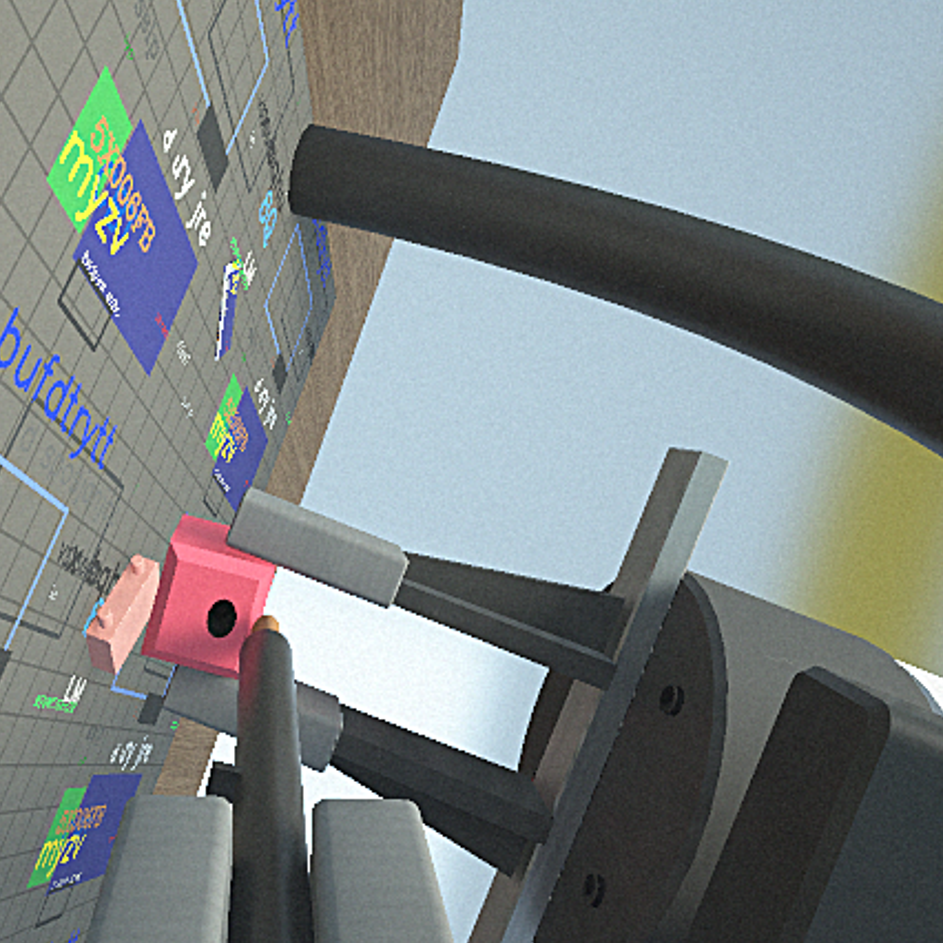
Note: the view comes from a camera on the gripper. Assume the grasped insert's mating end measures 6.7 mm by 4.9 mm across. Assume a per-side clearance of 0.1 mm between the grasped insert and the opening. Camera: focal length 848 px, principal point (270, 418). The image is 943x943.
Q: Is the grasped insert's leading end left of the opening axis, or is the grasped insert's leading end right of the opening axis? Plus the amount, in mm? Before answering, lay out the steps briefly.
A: Tip at (265, 631), opening at (221, 618)
Gap along the axis ≈ 0.3 mm
Pushed straight in, it lands at (265, 631)
Its miss has a component of 43.8 px right
Scale that way ≈ 5.72 px/mm
Offset = 43.8 / 5.72 = 7.7 mm
Answer: Right, 7.7 mm
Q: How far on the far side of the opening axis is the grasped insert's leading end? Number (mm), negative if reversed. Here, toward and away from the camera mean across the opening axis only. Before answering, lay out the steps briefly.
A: Tip at (265, 631), opening at (221, 618)
Gap along the axis ≈ 0.3 mm
Pushed straight in, it lands at (265, 631)
Its miss has a component of 12.3 px away from the camera
Scale that way ≈ 5.66 px/mm
Offset = 12.3 / 5.66 = 2.2 mm
Answer: 2.2
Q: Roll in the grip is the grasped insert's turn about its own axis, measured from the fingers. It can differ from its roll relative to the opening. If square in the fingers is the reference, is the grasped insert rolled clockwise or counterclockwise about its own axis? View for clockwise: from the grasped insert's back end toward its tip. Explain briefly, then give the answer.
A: Across its tip, its midline runs from (251, 628) to (278, 635)
Square in the fingers, that would run from (251, 631) to (278, 631)
So it's rolled about 14° clockwise
Answer: Clockwise
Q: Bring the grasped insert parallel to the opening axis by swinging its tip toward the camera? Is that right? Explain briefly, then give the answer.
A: Tip at (265, 631)
50 mm back along its center line: (267, 777)
If it were straight, that would be at (274, 756)
The difference has a component of 21.9 px away from the camera
At about 8.48 px/mm, that's 21.9 / 8.48 = 2.6 mm
Its back end leans asin(2.6 / 50) = 3° that way, so its tip points toward the camera
Answer: No
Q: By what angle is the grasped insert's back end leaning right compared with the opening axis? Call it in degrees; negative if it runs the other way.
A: -1
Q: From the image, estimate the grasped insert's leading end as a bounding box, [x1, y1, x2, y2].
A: [250, 613, 279, 650]
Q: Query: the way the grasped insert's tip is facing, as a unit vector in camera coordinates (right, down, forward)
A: [-0.01, -0.09, 1.00]
